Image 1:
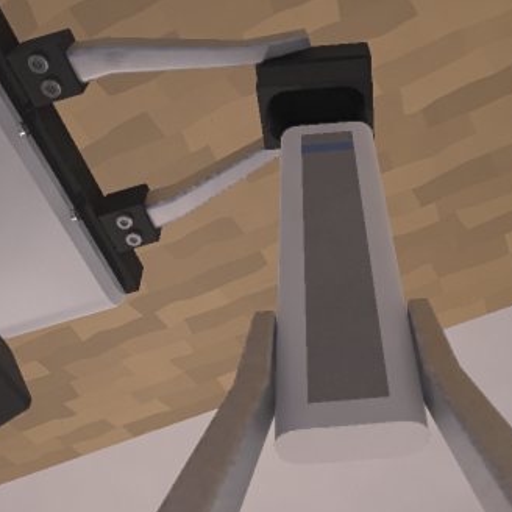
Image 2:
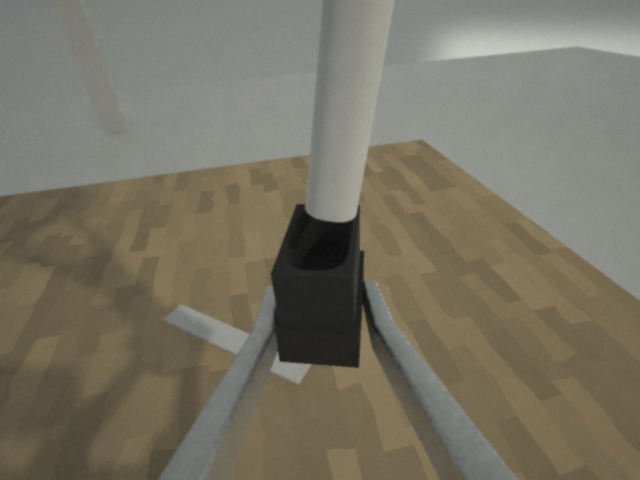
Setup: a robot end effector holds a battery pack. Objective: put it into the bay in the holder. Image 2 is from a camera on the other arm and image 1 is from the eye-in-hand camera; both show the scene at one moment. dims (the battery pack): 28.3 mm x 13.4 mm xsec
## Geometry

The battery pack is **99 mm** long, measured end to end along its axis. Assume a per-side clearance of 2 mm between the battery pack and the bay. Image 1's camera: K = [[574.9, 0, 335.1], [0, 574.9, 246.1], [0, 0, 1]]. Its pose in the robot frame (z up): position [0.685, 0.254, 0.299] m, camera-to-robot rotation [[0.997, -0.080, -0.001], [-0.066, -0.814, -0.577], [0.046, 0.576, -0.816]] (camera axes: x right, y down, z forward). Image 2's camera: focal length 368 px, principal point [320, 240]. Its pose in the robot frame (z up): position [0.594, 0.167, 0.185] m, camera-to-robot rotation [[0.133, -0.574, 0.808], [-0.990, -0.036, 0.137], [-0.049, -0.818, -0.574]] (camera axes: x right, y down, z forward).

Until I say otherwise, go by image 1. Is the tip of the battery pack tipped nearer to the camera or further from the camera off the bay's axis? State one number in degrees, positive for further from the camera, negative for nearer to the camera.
-9

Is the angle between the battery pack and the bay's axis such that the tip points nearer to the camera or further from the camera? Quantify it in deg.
9 degrees nearer

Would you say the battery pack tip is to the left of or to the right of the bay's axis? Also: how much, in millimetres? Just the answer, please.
2.6 mm right

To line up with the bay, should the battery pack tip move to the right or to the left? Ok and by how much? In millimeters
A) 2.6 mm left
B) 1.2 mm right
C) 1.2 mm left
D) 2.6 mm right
A

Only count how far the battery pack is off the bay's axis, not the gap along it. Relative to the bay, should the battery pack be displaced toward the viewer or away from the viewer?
Toward the viewer

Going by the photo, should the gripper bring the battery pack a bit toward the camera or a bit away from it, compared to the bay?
A bit toward the camera, 4.2 mm.
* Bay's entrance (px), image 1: [317, 115]
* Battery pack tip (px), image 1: [327, 142]
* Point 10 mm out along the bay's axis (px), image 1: [317, 127]
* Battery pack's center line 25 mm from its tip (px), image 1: [331, 192]
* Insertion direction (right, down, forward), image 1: [-0.05, -0.57, 0.82]
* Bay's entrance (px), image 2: [320, 234]
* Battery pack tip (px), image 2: [334, 194]
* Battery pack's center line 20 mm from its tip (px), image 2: [343, 123]
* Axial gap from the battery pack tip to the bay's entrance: 11.9 mm
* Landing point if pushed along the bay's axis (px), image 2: [335, 229]
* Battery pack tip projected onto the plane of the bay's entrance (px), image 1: [325, 127]
